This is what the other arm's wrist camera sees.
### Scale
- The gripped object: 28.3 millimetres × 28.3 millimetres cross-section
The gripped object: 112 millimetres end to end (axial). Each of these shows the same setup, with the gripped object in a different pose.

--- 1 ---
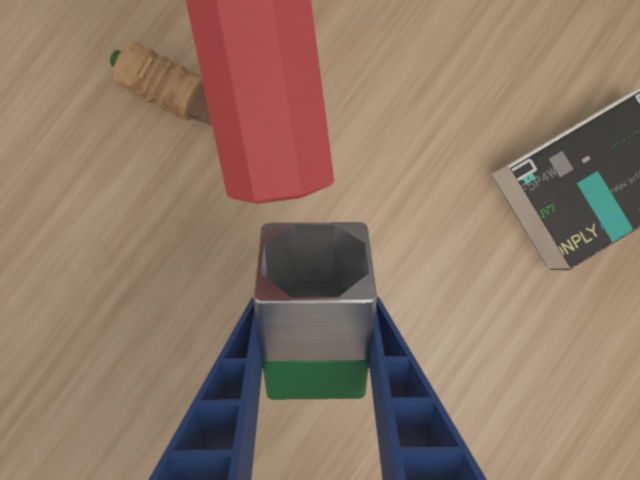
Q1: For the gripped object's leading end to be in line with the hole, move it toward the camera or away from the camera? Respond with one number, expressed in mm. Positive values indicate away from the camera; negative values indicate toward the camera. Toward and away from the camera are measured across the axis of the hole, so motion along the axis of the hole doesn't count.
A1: -12.3
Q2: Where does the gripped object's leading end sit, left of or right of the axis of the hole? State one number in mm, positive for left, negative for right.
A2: 8.1
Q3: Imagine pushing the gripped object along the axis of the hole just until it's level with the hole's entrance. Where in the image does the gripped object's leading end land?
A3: [285, 230]

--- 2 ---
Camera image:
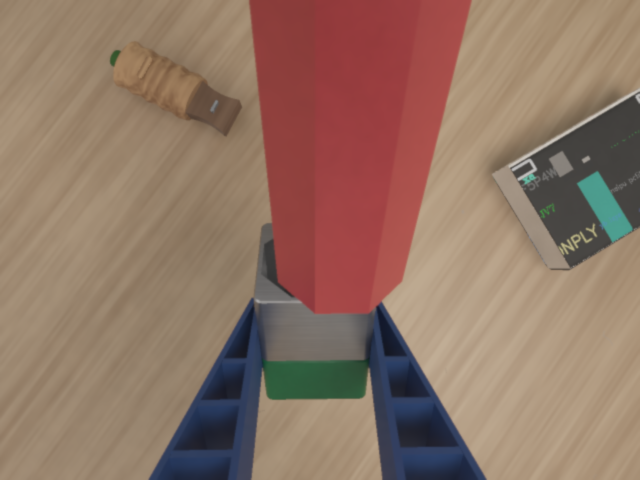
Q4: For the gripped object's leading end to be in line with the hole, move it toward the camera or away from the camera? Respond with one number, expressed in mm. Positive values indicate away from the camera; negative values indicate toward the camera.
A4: 14.2
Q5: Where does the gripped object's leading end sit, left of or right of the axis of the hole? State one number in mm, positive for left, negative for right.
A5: -6.2
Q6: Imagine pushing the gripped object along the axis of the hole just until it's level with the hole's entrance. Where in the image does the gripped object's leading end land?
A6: [337, 297]
